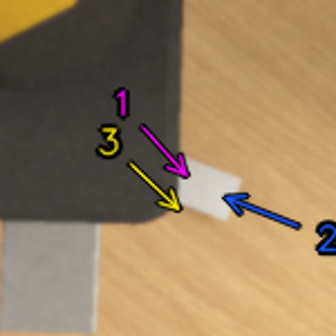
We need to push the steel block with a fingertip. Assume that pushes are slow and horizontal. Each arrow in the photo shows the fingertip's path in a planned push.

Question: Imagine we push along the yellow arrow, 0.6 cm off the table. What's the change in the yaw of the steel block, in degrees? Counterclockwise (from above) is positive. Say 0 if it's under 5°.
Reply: 39
